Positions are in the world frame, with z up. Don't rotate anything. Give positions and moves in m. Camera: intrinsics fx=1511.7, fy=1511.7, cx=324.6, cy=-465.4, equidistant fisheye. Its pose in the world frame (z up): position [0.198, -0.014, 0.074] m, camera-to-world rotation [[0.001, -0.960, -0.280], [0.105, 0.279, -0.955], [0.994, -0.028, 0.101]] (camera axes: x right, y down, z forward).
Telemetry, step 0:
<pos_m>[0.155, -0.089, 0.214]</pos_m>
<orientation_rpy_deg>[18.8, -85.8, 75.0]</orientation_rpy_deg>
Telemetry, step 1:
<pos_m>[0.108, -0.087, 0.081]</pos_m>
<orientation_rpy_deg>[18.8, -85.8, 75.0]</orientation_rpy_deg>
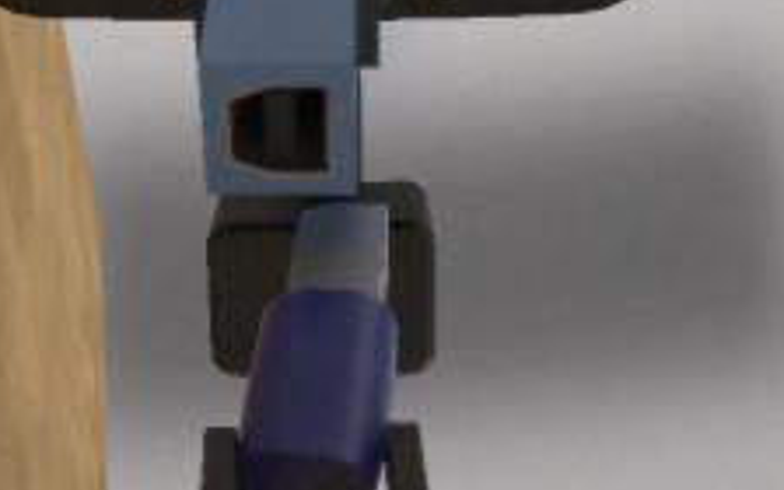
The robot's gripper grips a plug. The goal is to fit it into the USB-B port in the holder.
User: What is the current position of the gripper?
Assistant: [0.108, -0.087, 0.081]
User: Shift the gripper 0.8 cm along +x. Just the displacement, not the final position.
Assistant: [0.008, 0.000, 0.000]
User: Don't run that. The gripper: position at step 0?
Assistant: [0.155, -0.089, 0.214]
